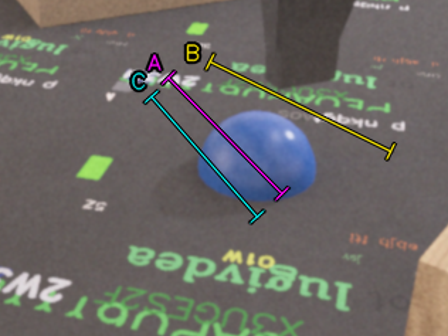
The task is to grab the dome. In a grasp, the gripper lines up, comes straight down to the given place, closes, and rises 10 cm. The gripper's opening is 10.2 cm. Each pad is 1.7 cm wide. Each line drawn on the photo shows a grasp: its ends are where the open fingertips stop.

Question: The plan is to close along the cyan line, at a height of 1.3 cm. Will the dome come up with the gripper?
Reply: No.
